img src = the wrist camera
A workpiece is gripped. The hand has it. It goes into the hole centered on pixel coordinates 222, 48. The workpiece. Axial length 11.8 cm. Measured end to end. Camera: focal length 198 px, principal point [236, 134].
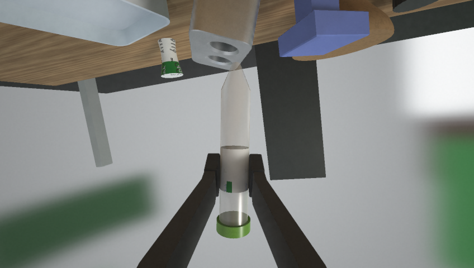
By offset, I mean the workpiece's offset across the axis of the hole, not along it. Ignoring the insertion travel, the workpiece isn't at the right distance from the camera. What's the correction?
Move it farther from the camera.
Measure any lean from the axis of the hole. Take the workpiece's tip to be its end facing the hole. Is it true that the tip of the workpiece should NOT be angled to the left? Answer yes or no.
yes
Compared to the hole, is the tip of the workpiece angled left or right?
Left.
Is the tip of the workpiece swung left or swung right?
It's swung left.
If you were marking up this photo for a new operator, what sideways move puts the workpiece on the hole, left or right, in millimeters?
Left, 11.3 mm
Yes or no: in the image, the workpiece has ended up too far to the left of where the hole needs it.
No
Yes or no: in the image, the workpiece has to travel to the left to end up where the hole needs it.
Yes
